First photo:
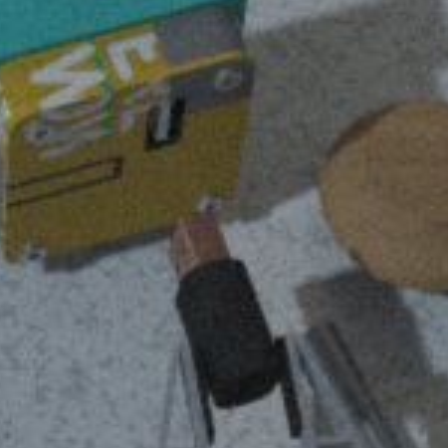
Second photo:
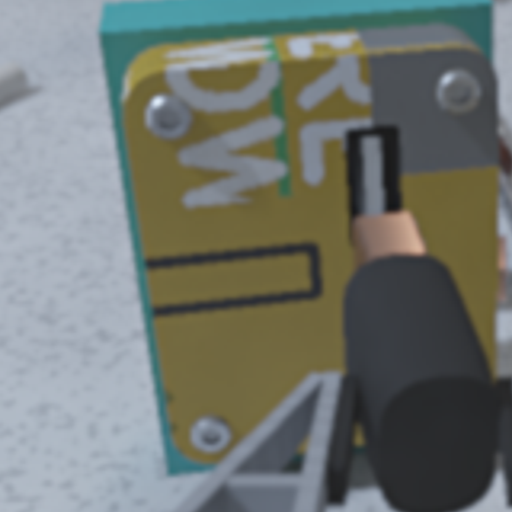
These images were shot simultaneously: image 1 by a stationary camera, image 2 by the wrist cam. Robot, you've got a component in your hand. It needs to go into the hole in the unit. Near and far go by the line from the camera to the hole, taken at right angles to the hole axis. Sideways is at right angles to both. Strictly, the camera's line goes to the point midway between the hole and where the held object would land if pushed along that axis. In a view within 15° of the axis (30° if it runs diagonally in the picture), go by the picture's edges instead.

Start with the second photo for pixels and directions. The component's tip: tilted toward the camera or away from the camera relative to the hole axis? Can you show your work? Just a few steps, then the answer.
Tip at (383, 276)
30 mm back along its center line: (437, 442)
If it were straight, that would be at (437, 415)
The difference has a component of 26.2 px away from the camera
At about 8.9 px/mm, that's 26.2 / 8.9 = 2.9 mm
Its back end leans asin(2.9 / 30) = 6° that way, so its tip points toward the camera
Answer: toward
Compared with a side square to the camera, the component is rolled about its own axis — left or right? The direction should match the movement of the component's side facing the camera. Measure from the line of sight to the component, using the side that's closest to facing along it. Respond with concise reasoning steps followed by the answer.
Across its tip, its midline runs from (353, 279) to (412, 274)
Square to the camera, that would run from (354, 286) to (411, 267)
So it's rolled about 15° right
Answer: right
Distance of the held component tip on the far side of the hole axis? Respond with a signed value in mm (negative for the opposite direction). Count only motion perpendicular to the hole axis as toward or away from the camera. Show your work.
The second photo: tip at (383, 276), hole at (374, 188)
The first photo: tip at (189, 230), hole at (165, 125)
Let g be the gap along the axis, d the offset away from the second photo's camera, and s the offset to the right in the second photo
s ≈ -3.2 mm
In the second photo it looks 9.5 mm out along the axis: 0.39 g + 0.92 d + 0.02 s = 9.5
In the first photo it looks 19.0 mm out along the axis: 0.89 g + 0.46 d - 0.03 s = 19.0
Solving: g = 20.3 mm, d = 1.8 mm
Answer: 1.8
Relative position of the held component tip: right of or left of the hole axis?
left
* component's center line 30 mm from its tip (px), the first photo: (246, 382)
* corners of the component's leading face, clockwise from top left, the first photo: (177, 217), (213, 207), (202, 243), (166, 253)
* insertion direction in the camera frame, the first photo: [-0.31, -0.82, 0.49]
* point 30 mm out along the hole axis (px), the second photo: (419, 289)
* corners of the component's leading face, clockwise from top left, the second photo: (352, 216), (413, 211), (411, 332), (354, 338)
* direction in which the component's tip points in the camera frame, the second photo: [-0.18, -0.56, 0.81]
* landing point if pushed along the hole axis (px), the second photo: (356, 209)
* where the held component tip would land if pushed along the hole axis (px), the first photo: (151, 136)
